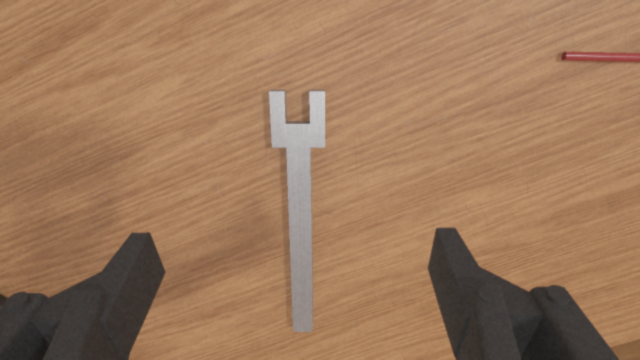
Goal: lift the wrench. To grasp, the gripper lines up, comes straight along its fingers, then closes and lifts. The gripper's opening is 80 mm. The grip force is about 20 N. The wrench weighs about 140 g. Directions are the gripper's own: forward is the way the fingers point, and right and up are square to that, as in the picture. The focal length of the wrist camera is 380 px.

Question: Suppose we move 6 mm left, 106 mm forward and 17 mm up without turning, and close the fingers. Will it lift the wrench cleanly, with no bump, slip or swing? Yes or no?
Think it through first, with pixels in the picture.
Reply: Open fingertips: (211, 70) and (373, 66)
Their height above the table: 13 mm
Way in: clear.
Between the pads: nothing. They close 13 mm to the side of it.
Answer: No

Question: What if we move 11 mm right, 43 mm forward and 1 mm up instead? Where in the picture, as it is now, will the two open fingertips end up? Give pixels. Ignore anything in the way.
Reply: (225, 167) and (434, 163)

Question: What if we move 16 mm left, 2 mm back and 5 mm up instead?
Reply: (96, 246) and (379, 242)

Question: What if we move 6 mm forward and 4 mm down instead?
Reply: (168, 249) and (425, 246)
